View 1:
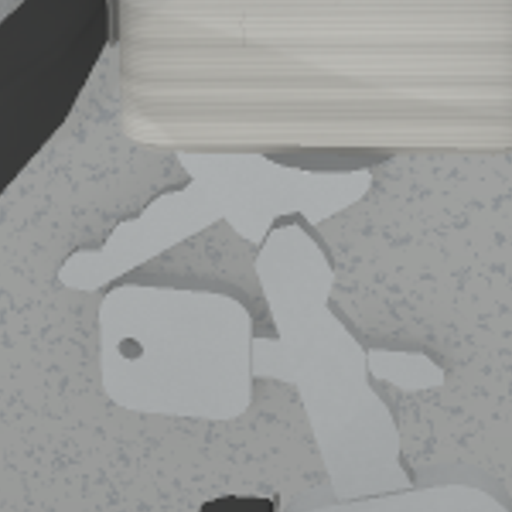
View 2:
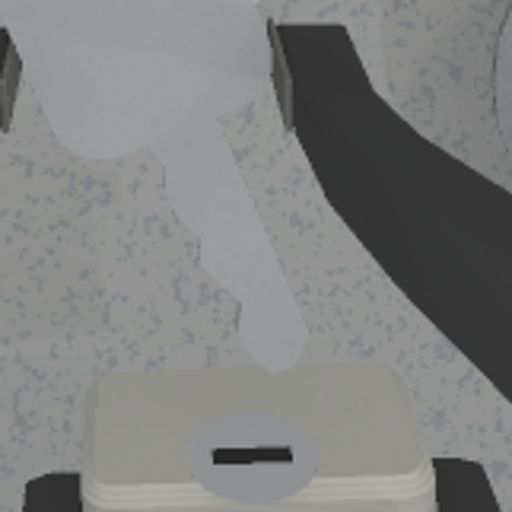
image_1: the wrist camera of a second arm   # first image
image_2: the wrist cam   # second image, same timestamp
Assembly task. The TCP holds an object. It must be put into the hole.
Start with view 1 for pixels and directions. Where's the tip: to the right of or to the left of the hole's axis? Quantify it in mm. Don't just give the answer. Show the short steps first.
Tip at x=285, y=220, hole at x=327, y=135
Gap along the axis ≈ 9.6 mm
Pushed straight in, it lands at x=284, y=126
Its miss has a component of 42.7 px to the left
Scale that way ≈ 10.78 px/mm
Offset = 42.7 / 10.78 = 4.0 mm
Answer: left, 4.0 mm
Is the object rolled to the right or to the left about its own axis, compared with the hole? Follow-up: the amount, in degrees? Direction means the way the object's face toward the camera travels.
left, 5 degrees
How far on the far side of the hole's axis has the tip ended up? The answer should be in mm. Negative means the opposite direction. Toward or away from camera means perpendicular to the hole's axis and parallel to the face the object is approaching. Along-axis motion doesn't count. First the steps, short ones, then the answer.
View 1: tip at x=285, y=220, hole at x=327, y=135
View 2: tip at x=281, y=365, hole at x=252, y=455
Let g be the gap along the axis, d the offset away from view 1's camera, and s the offset to the right in view 1
s ≈ -4.0 mm
In view 1 it looks 7.8 mm out along the axis: 0.89 g - 0.45 d - 0.01 s = 7.8
In view 2 it looks 8.6 mm out along the axis: 0.79 g + 0.62 d - 0.01 s = 8.6
Solving: g = 9.5 mm, d = 1.6 mm
Answer: 1.6
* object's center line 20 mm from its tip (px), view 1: x=349, y=402
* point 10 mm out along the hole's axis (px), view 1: x=328, y=234
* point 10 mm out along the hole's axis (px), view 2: x=245, y=372
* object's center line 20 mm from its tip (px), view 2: x=212, y=204
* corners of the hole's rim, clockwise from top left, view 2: x=211, y=449, x=290, y=446, x=293, y=462, x=213, y=465
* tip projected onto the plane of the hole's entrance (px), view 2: x=287, y=443
